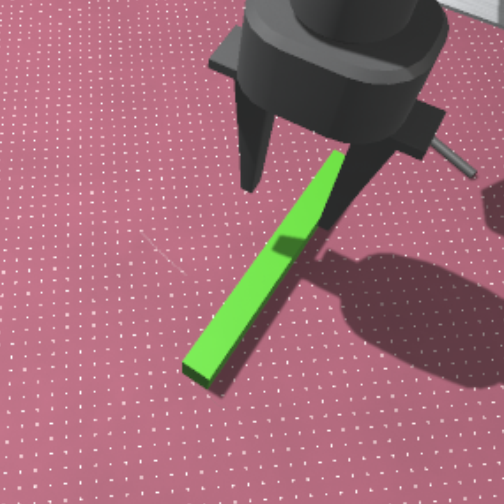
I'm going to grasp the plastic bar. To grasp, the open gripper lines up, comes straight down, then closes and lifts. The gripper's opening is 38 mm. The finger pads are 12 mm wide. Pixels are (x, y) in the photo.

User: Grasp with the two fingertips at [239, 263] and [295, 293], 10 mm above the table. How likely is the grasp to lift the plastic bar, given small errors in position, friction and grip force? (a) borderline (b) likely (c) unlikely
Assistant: b
